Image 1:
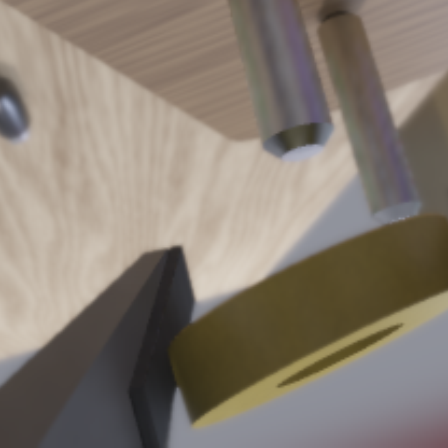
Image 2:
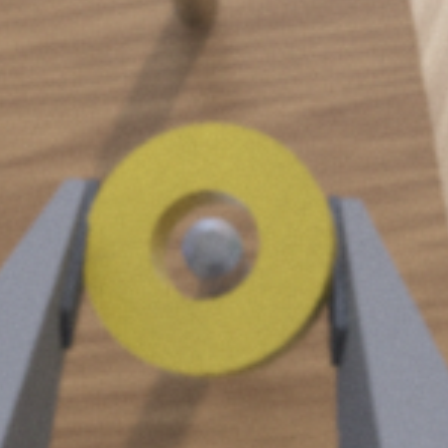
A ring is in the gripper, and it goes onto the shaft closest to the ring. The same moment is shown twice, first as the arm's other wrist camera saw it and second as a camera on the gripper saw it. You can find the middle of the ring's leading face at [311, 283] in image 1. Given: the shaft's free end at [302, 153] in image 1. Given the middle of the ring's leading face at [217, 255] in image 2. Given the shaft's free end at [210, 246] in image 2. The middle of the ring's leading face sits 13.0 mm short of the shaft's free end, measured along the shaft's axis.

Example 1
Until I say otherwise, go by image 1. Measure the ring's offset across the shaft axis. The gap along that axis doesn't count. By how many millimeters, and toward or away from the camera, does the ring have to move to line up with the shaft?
2.8 mm away from the camera.
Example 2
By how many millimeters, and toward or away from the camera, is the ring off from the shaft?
2.8 mm toward the camera.
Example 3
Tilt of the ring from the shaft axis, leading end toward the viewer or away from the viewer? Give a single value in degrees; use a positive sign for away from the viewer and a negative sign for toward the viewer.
-1
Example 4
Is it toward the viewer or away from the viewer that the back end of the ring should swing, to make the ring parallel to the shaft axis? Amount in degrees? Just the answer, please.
1° toward
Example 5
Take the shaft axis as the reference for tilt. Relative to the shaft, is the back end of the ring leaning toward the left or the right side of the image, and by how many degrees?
Toward the right side, 9 degrees
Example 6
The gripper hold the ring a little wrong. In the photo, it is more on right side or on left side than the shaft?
Left side
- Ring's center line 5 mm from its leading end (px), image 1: [333, 337]
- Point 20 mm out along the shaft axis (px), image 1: [356, 359]
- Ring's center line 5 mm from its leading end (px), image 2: [207, 247]
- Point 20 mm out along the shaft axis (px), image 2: [196, 218]
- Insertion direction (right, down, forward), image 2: [0.04, 0.26, 0.96]
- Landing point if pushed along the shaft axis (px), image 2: [225, 270]
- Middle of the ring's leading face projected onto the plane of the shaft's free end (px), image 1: [278, 151]
